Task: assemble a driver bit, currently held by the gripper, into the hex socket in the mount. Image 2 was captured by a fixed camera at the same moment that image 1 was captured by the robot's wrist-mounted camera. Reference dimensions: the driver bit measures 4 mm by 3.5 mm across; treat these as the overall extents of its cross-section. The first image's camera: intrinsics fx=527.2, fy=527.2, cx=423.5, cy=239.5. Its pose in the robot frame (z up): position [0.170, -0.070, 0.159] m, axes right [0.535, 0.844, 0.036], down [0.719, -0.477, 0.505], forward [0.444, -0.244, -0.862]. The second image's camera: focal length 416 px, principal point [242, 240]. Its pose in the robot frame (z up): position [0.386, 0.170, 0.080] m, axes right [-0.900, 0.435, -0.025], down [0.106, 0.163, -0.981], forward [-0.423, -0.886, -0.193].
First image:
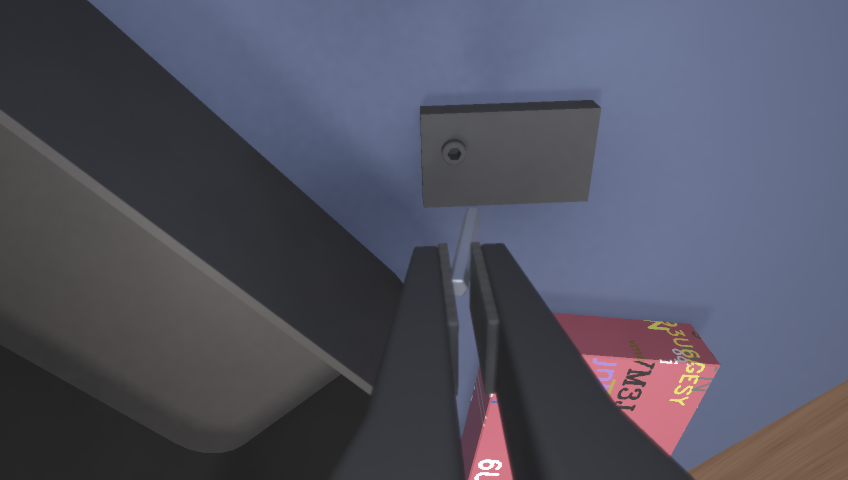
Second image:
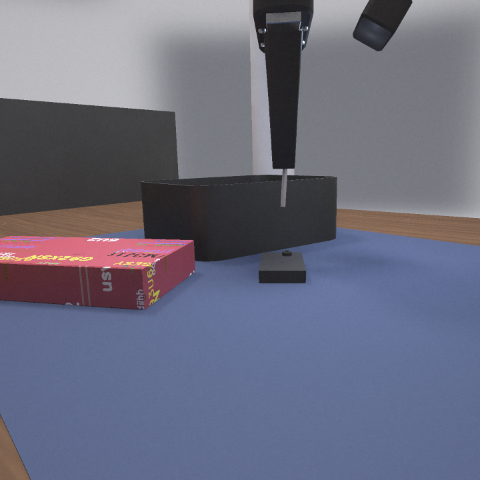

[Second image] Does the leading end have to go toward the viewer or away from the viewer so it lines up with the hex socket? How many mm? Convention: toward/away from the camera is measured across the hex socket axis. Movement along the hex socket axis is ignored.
2 mm away
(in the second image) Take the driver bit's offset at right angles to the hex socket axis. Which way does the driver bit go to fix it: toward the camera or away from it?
Away from the camera, 2 mm.
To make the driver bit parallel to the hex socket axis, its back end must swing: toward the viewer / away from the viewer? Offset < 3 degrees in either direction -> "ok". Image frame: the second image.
toward
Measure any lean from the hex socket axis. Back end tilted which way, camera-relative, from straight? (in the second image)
Away from the camera.
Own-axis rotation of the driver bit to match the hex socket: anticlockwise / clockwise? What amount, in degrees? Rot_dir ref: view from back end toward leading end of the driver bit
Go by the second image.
0.0 degrees
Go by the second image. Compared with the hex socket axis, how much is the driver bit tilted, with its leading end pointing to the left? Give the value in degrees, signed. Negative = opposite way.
3.6
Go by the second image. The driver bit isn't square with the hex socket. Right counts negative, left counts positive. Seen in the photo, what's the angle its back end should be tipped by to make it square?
3.6°
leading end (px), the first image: [473, 214]
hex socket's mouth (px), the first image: [454, 154]
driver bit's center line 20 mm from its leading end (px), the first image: [465, 252]
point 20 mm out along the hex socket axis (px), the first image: [461, 181]
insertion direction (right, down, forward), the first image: [-0.04, -0.50, 0.86]
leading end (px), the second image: [282, 207]
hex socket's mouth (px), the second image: [286, 251]
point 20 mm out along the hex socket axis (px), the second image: [286, 224]
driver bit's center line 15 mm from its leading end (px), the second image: [284, 186]
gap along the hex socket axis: 33 mm
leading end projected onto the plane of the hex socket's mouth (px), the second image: [283, 251]
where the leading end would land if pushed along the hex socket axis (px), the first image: [460, 162]
